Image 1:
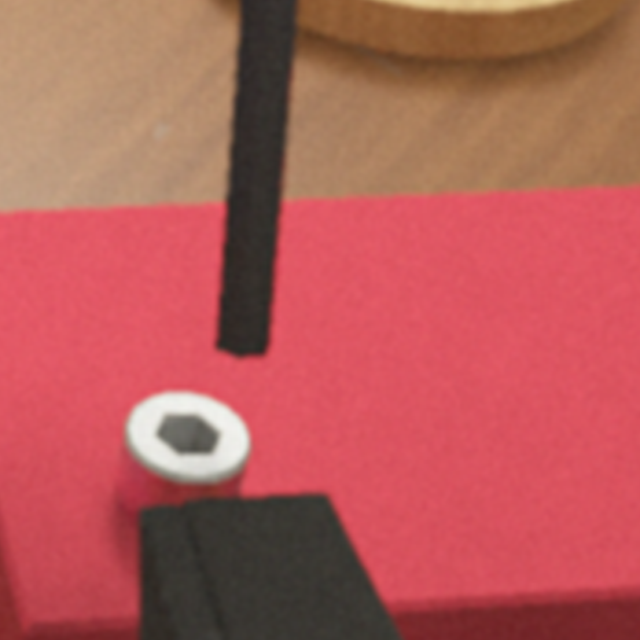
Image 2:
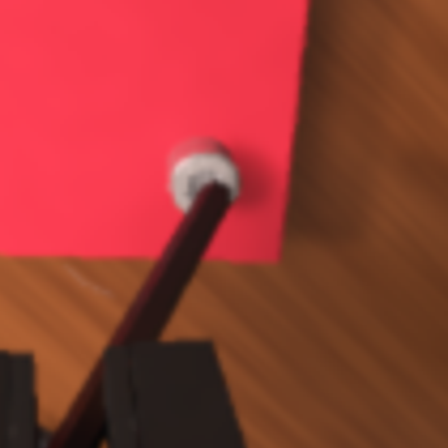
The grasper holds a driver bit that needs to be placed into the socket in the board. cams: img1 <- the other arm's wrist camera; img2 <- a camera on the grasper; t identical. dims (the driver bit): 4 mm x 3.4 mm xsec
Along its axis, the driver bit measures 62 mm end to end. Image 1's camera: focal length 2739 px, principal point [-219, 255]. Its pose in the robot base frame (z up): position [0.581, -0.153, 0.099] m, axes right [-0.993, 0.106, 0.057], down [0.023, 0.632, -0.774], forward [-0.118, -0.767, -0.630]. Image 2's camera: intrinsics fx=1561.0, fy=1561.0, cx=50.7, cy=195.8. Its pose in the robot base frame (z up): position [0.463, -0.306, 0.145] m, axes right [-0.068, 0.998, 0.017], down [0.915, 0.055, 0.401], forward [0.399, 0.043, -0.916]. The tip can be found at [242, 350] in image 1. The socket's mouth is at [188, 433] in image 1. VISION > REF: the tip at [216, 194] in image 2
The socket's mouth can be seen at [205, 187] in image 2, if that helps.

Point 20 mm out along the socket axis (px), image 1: [237, 194]
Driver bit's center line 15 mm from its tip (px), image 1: [259, 127]
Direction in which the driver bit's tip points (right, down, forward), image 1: [-0.01, 0.93, 0.36]
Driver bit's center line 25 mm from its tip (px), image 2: [163, 288]
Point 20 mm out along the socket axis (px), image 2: [225, 262]
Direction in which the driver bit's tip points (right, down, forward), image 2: [0.30, -0.37, 0.88]
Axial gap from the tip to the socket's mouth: 7.4 mm
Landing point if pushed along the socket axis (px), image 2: [209, 168]
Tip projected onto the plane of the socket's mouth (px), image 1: [223, 435]
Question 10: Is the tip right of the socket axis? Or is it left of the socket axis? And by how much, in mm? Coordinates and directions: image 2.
1.0 mm right
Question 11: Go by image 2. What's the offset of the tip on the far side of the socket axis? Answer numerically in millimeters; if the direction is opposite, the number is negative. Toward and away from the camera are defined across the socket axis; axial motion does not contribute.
-2.1
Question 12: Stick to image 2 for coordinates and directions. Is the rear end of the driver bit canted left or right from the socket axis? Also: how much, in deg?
17° left
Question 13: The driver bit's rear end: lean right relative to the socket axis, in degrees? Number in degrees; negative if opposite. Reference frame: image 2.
-17
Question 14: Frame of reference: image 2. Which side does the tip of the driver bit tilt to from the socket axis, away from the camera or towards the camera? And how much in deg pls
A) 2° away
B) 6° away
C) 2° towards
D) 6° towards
B
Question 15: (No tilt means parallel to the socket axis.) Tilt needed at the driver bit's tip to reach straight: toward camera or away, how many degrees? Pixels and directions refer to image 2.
Toward, 6°
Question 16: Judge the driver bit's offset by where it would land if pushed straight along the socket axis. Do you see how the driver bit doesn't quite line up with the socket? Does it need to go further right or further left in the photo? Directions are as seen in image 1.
It needs to go further left.
